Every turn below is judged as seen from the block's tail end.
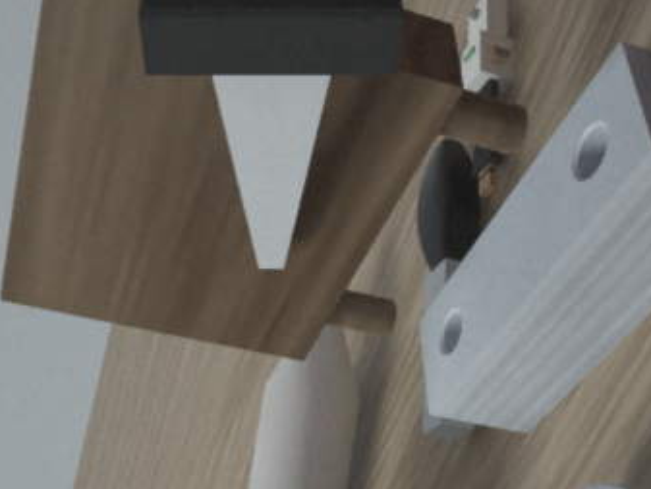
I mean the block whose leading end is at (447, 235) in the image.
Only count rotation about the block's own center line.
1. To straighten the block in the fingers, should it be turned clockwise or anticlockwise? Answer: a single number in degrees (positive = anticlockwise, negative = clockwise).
0
